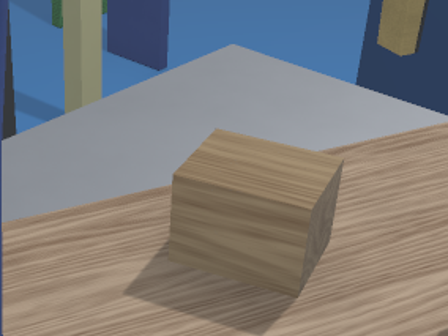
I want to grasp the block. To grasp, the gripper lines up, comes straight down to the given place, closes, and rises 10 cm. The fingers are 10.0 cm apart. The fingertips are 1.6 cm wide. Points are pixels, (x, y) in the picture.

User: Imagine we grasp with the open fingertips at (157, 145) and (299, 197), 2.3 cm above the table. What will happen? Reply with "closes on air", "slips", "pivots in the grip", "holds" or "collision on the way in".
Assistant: collision on the way in
